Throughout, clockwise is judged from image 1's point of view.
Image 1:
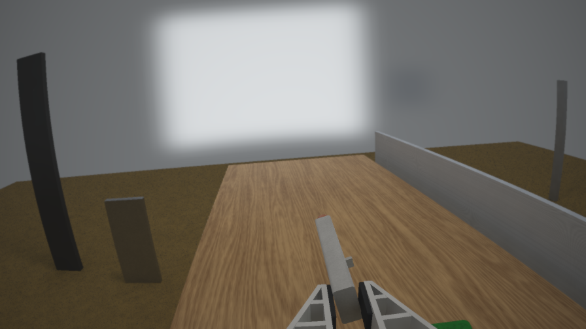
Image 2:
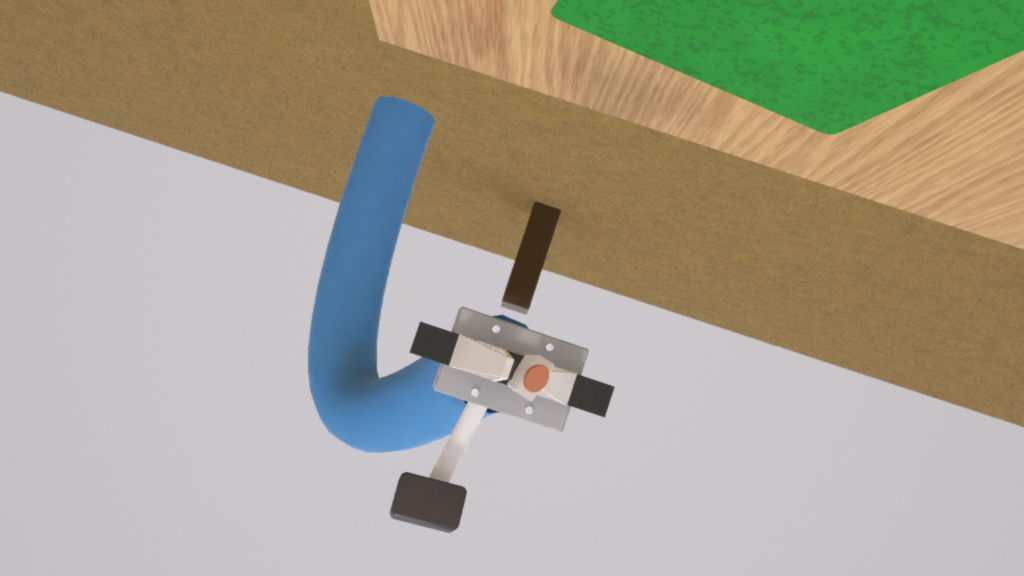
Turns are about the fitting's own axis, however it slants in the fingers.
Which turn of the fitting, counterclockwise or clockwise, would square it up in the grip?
Clockwise
